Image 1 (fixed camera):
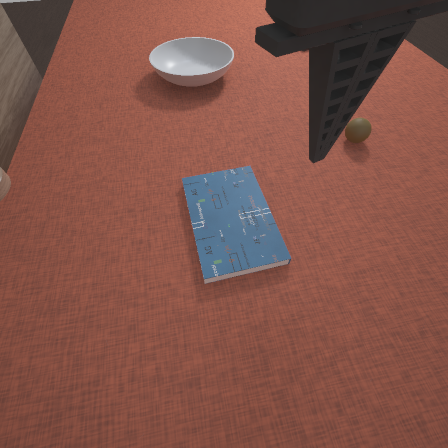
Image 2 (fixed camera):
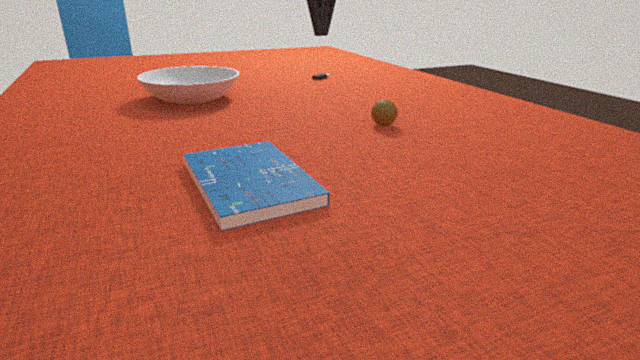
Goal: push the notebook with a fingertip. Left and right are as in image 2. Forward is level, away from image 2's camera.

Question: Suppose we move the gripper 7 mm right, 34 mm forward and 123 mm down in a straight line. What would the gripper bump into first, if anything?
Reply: Nothing
